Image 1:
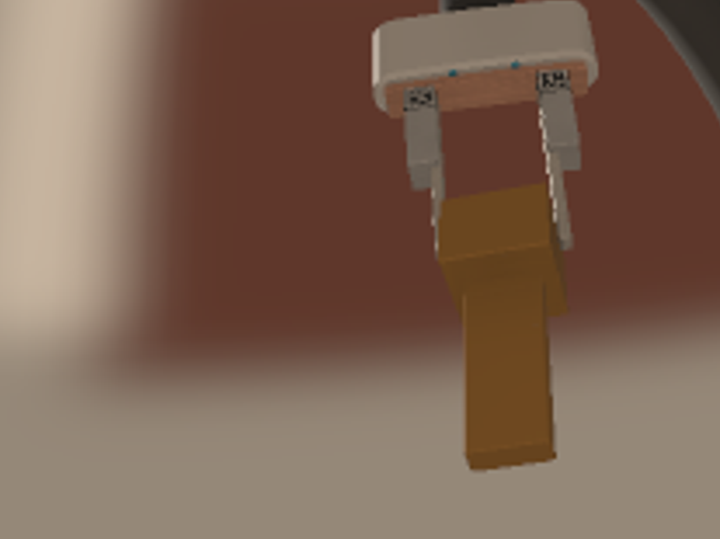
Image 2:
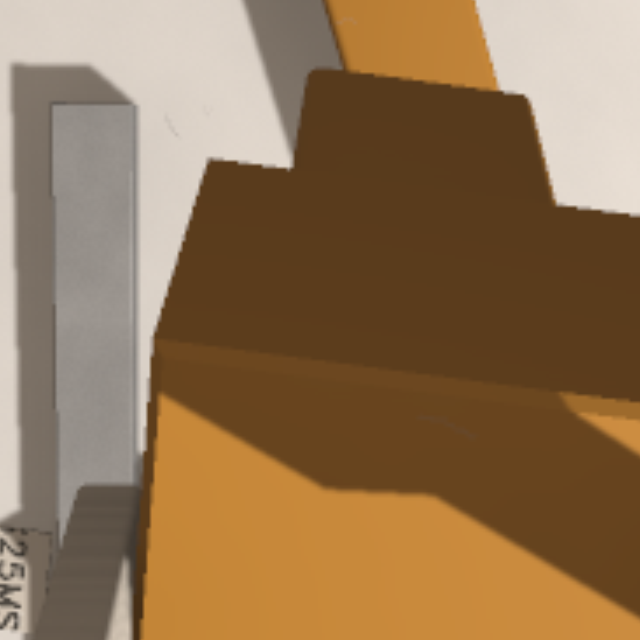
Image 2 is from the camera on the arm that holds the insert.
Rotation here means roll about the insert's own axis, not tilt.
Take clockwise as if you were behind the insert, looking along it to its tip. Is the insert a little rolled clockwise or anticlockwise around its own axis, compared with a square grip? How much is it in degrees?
Clockwise, 7°
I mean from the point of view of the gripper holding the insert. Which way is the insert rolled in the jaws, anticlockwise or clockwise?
Clockwise
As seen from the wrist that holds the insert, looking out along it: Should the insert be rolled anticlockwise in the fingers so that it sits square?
Yes
